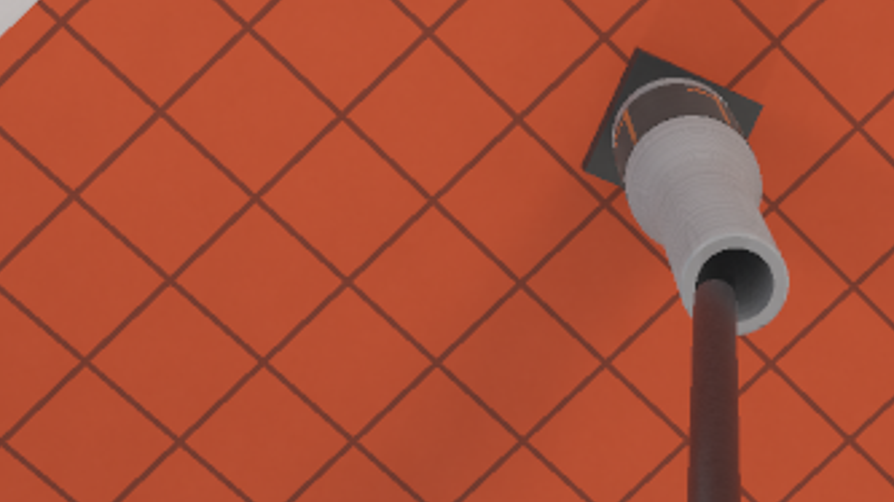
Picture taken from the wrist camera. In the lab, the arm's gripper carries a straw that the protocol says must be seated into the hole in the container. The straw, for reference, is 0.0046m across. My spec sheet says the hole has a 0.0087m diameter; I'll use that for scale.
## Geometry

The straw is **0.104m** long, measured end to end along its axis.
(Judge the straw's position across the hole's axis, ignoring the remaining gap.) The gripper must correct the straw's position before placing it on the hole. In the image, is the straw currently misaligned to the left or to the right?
To the left
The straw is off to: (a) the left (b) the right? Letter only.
a
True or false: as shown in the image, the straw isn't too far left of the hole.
False
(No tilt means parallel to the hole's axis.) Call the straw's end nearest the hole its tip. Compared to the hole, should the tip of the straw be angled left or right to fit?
Left.
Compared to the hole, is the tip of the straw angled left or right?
Right.
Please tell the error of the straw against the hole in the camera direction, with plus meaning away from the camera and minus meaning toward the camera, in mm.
-0.9 mm
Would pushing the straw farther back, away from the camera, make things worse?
No
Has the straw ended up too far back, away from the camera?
No
